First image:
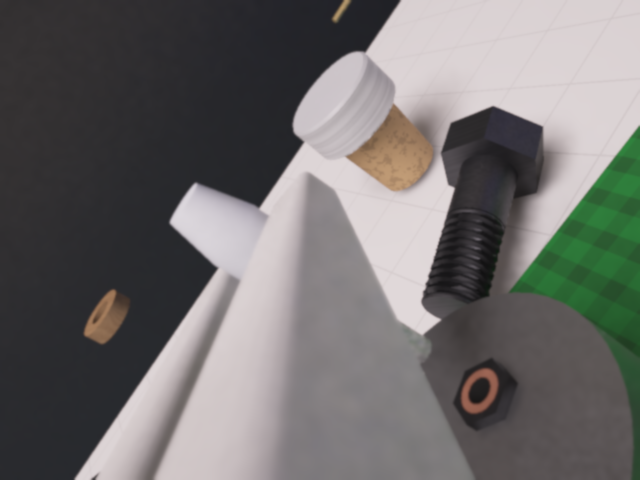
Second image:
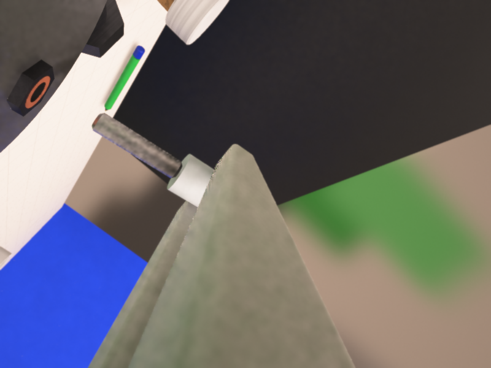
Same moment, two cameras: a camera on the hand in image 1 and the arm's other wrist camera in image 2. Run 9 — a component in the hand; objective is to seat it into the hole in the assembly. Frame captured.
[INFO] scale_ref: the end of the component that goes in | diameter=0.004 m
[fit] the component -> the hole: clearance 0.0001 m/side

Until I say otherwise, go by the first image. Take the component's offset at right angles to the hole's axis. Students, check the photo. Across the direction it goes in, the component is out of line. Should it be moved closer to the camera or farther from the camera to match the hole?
Closer

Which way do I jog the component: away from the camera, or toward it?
toward

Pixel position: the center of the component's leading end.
(424, 353)

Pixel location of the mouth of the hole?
(479, 390)

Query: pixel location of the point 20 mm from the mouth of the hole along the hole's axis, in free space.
(371, 323)

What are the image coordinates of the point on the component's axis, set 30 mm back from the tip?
(242, 240)

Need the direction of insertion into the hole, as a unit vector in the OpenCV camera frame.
[0.79, 0.52, 0.33]

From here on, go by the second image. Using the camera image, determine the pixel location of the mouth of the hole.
(37, 92)

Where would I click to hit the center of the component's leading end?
(95, 119)

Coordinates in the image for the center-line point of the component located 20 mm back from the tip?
(186, 176)

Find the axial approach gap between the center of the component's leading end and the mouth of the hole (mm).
9.8 mm

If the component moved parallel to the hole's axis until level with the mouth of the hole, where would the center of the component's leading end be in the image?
(43, 87)

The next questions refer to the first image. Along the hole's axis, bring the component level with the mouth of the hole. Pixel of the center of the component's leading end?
(474, 384)

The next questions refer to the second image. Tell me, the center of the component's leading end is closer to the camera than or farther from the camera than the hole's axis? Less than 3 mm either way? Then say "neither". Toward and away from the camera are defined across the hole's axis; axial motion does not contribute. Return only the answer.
neither
